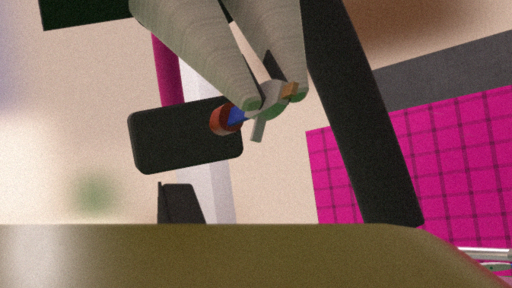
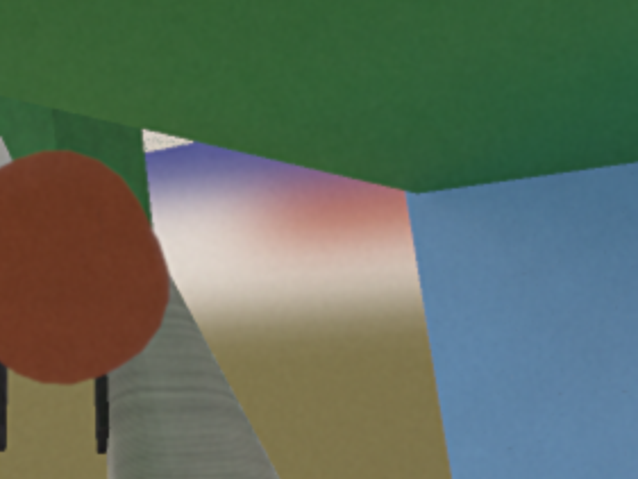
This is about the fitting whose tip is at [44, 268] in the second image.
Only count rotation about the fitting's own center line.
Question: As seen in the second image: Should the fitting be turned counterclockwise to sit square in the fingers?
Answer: No
